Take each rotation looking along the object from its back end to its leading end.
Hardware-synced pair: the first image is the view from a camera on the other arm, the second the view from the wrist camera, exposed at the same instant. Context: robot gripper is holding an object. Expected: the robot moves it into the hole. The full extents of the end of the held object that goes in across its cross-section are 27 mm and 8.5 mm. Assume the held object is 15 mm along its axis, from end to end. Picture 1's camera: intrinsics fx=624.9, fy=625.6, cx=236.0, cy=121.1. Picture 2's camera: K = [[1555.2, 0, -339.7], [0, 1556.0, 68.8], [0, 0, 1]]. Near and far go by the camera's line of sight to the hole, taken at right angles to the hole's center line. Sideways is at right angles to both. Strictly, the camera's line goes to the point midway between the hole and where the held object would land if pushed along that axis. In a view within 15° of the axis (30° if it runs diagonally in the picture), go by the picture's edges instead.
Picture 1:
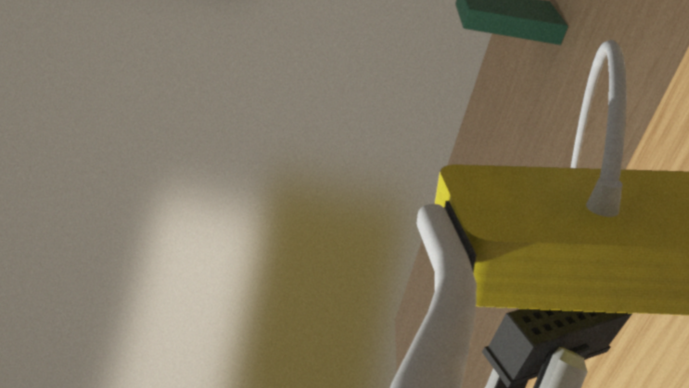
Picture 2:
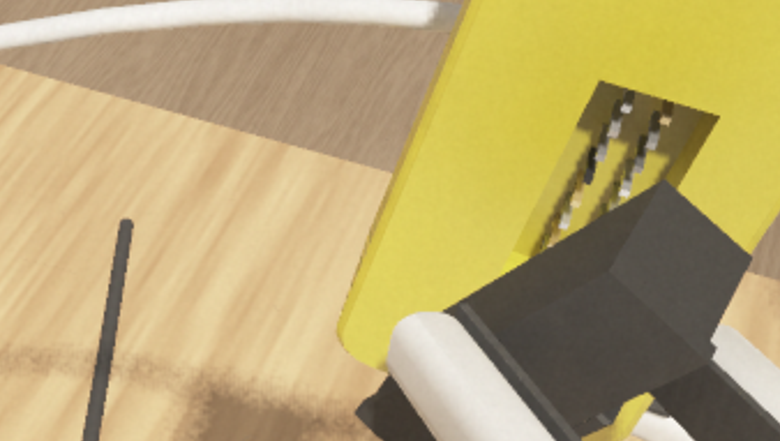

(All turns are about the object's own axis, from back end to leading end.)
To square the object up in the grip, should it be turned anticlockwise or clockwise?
anticlockwise
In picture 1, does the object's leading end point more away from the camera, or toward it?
toward
